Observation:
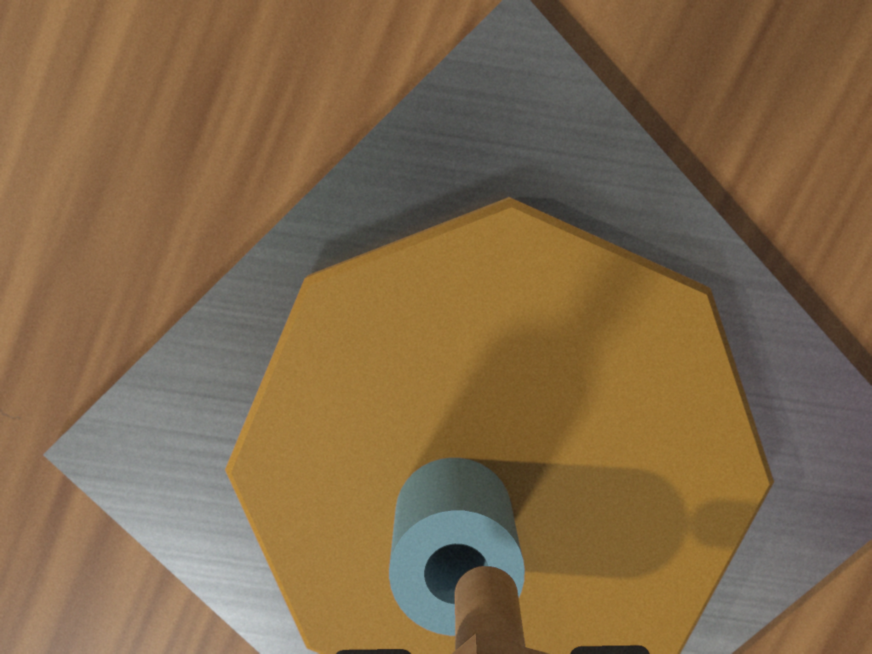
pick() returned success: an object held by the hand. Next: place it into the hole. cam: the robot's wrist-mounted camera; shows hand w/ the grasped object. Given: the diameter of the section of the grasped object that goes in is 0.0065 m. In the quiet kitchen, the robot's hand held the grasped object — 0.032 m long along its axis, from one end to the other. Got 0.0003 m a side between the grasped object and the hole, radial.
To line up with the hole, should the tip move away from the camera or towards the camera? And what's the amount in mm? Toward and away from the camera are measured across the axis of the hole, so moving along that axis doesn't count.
0 mm
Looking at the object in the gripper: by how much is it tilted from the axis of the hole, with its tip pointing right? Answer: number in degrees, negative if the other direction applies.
1
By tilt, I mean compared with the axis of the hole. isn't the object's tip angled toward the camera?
yes
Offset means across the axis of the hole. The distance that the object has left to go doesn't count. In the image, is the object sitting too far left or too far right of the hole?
Right
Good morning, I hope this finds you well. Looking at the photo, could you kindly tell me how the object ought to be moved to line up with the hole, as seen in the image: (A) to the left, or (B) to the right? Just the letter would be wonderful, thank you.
A
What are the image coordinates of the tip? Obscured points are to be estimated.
(486, 591)
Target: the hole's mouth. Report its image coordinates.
(456, 574)
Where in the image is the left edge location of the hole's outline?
(424, 576)
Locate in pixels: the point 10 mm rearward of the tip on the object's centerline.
(490, 648)
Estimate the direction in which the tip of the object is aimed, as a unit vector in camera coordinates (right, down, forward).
[0.02, -0.23, 0.97]
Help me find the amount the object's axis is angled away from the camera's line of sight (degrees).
30°
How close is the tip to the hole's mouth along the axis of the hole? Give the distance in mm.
5 mm
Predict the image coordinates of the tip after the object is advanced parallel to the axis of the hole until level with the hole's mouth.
(483, 568)
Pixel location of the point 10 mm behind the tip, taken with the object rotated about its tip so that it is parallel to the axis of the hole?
(492, 645)
